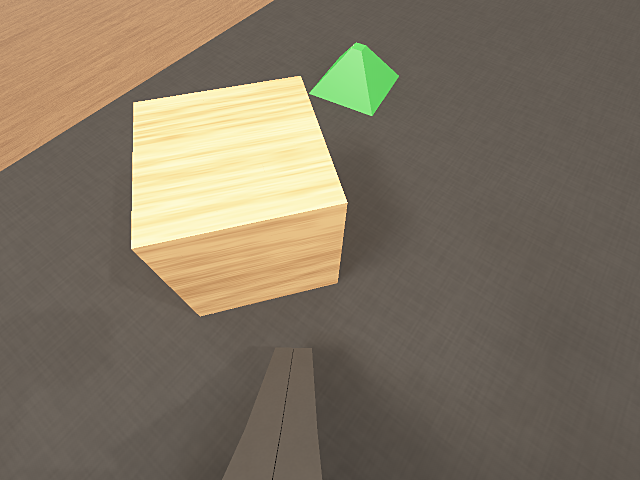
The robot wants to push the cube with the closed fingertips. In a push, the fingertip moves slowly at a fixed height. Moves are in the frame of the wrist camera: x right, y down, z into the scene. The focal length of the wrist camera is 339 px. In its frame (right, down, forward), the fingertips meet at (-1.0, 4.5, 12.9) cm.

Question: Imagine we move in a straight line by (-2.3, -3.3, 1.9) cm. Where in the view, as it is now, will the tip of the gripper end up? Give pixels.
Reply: (245, 268)

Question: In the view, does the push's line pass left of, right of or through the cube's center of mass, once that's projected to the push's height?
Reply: Left of it

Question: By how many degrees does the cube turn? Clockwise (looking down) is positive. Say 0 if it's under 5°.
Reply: 12
